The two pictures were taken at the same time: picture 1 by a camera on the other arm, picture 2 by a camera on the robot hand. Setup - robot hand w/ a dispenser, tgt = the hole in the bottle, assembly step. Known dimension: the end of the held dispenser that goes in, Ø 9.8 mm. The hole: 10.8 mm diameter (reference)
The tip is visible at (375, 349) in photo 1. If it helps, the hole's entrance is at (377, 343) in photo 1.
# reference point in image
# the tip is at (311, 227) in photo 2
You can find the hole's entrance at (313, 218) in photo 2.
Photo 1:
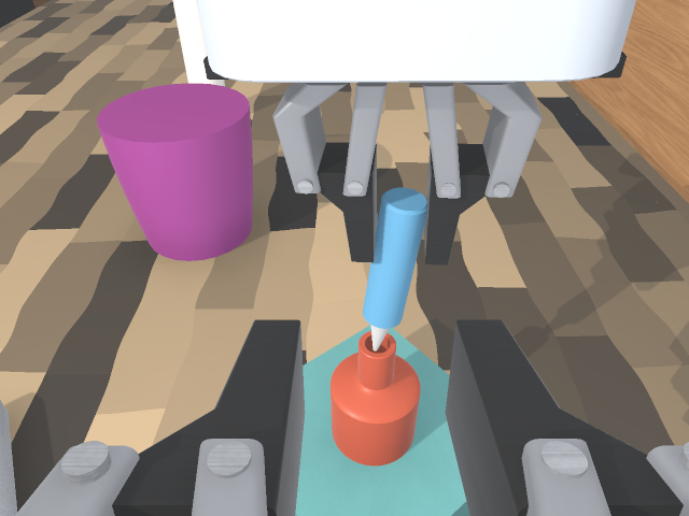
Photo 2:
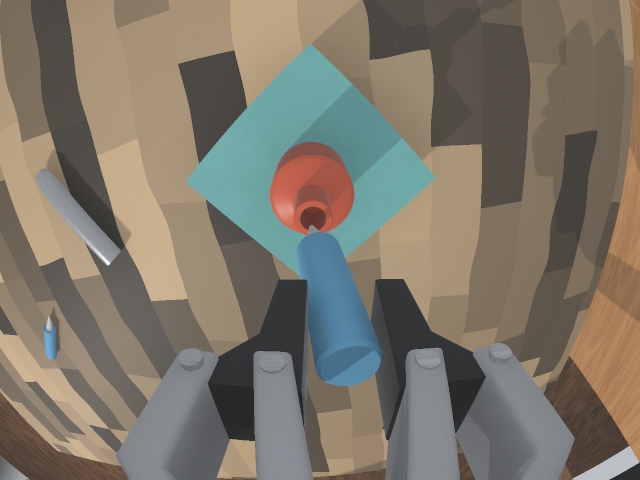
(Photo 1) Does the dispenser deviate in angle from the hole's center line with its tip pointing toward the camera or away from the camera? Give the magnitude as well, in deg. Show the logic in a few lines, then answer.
If it were straight, the dispenser would be seen about 41° from end-on
It's seen about 41° from end-on
Its back end leans 41 - 41 = 0°
=> 0°

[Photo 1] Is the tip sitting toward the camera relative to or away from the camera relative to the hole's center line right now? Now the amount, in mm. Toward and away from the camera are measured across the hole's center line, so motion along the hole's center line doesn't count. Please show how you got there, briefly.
Photo 1: tip at (375, 349), hole at (377, 343)
Photo 2: tip at (311, 227), hole at (313, 218)
Let g be the gap along the axis, d the offset away from photo 1's camera, and s the offset to the right in photo 1
s ≈ -0.8 mm
In photo 1 it looks -2.4 mm out along the axis: 0.67 g + 0.74 d = -2.4
In photo 2 it looks 3.2 mm out along the axis: 0.4 g - 0.92 d + 0.02 s = 3.2
Solving: g = 0.2 mm, d = -3.4 mm
=> Toward, 3.4 mm

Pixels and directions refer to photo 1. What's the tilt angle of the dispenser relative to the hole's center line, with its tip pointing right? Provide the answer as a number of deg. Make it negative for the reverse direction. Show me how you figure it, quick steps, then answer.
Tip at (375, 349)
50 mm back along its center line: (394, 257)
If it were straight, that would be at (380, 255)
The difference has a component of 14.0 px right
At about 2.82 px/mm, that's 14.0 / 2.82 = 5.0 mm
Its back end leans asin(5.0 / 50) = 6° that way, so its tip points left
=> -6

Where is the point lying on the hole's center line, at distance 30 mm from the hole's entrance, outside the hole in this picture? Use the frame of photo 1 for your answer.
(380, 291)

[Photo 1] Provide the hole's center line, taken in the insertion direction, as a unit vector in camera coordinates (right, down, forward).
[0.00, 0.78, 0.63]

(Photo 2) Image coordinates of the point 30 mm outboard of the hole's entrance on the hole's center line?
(315, 255)

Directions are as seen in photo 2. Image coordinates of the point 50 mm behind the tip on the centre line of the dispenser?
(332, 301)

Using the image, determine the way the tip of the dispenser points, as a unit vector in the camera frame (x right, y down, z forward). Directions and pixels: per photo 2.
[-0.14, -0.45, 0.88]

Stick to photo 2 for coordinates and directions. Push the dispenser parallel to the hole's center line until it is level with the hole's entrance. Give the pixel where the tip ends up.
(311, 226)

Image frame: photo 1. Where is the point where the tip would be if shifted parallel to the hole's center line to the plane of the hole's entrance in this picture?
(375, 349)
